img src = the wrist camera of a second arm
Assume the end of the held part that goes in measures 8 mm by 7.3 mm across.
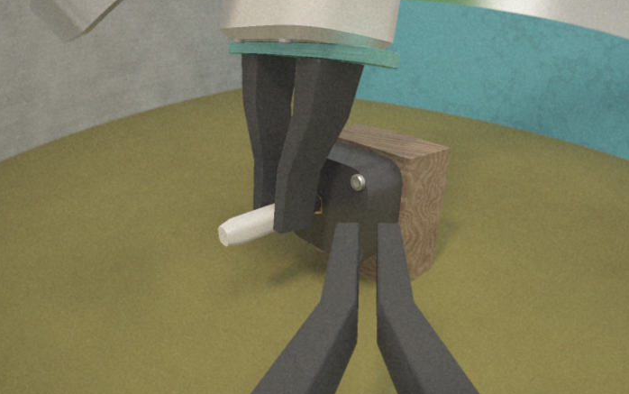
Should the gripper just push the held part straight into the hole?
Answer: Yes. It's lined up and straight, so guide it straight in.
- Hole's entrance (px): [315, 203]
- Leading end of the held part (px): [315, 202]
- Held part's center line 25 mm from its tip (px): [273, 217]
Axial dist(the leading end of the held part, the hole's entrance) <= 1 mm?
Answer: Yes
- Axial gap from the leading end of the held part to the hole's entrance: 0.2 mm
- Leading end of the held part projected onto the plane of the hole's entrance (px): [315, 202]
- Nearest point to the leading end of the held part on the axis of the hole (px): [315, 203]
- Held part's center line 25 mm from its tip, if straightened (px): [273, 217]
